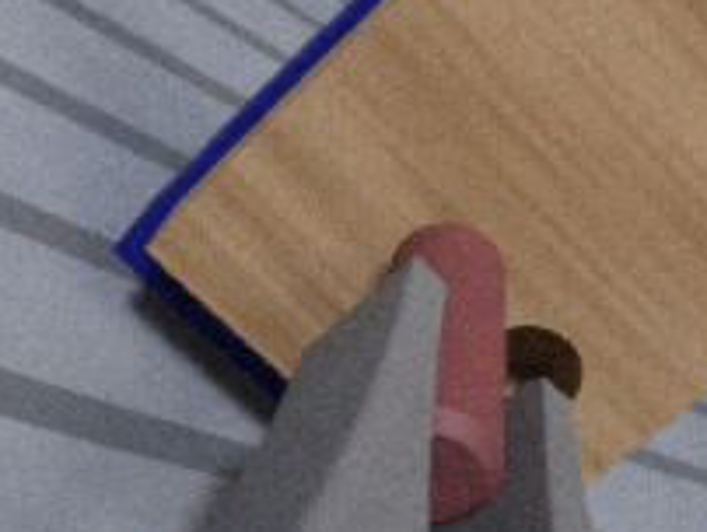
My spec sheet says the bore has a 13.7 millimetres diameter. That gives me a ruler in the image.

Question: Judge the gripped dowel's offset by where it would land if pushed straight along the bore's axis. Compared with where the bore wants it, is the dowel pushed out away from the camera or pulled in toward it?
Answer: Pulled in
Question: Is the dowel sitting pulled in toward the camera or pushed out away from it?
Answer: Pulled in toward the camera, 15 mm.
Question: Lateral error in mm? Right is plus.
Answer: -10 mm
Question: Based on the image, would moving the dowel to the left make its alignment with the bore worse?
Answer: Yes
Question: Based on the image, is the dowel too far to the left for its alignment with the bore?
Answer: Yes
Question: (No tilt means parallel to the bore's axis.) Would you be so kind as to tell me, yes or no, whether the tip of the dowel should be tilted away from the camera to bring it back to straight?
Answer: Yes
